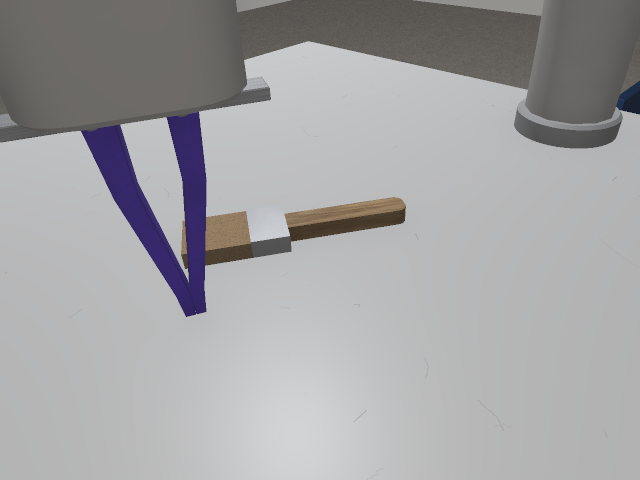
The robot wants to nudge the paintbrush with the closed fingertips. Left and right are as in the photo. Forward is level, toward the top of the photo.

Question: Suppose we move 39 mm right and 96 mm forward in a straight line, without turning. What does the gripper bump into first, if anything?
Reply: The paintbrush
